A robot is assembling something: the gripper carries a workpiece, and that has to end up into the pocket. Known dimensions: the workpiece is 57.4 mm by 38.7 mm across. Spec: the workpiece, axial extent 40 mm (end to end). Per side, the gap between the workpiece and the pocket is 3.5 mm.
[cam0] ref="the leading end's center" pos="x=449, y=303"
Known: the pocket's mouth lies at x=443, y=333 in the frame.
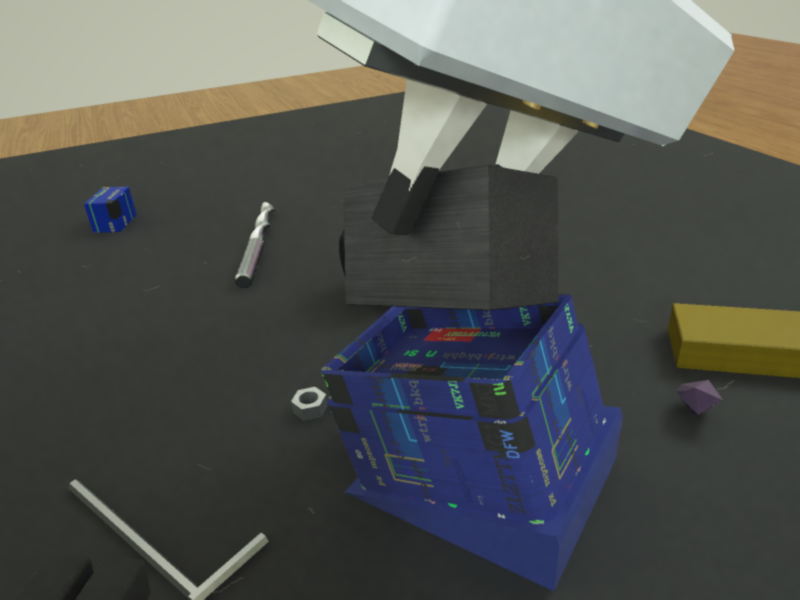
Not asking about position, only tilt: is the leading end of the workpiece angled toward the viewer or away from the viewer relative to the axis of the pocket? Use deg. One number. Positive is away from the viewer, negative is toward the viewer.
-18
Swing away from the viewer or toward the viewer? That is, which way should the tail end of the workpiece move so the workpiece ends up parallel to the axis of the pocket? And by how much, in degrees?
toward, 18 deg
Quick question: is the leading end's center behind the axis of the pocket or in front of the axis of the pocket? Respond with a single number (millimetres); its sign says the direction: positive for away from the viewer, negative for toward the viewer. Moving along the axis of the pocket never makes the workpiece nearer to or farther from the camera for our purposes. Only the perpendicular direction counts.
-3
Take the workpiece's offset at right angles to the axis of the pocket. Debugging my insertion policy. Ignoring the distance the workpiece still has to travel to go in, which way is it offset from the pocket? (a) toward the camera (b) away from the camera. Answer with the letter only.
a
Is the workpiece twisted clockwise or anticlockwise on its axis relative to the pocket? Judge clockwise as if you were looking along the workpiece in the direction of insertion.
clockwise
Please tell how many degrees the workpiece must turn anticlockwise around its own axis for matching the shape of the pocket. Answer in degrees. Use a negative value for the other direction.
+5
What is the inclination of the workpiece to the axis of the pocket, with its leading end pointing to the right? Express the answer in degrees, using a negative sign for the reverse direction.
-17
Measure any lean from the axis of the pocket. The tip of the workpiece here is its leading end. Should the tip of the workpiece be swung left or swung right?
It should be swung right.
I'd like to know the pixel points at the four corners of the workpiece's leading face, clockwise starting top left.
x=346, y=304, x=421, y=298, x=558, y=302, x=489, y=310
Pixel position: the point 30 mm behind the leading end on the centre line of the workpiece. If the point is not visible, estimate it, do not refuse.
x=448, y=211
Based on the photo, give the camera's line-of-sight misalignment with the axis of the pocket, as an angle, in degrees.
65 deg
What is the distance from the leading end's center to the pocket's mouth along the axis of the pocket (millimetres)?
11 mm
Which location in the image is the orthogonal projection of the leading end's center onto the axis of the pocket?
x=434, y=304
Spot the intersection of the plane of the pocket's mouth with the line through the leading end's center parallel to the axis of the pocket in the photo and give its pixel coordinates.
x=459, y=333
